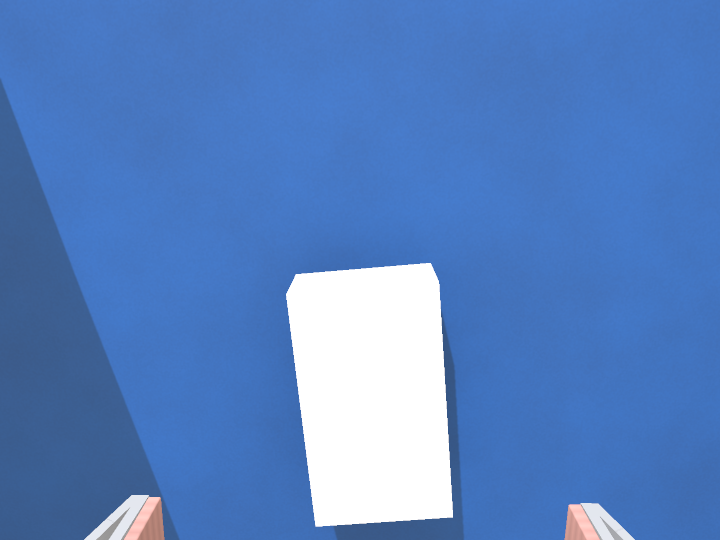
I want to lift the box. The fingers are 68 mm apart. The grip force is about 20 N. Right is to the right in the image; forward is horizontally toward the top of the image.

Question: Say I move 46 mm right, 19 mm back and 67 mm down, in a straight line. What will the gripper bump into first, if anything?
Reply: The box

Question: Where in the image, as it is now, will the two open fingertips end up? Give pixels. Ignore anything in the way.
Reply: [406, 428] and [642, 432]

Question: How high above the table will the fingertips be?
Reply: 9 mm
